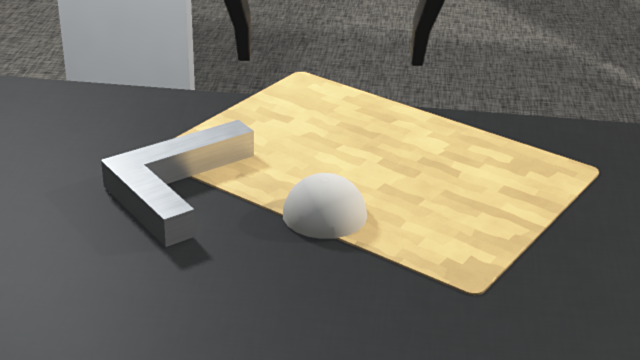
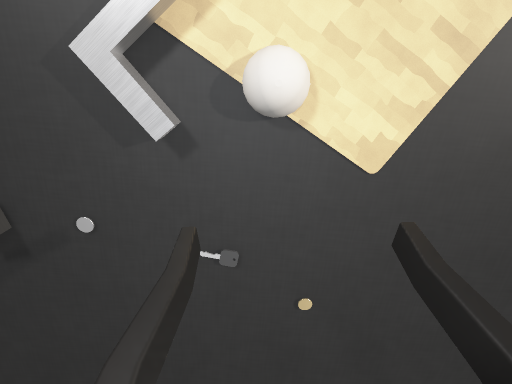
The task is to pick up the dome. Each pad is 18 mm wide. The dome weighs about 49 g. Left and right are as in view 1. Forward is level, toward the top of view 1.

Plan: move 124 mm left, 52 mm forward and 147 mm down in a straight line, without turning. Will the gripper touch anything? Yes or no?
No
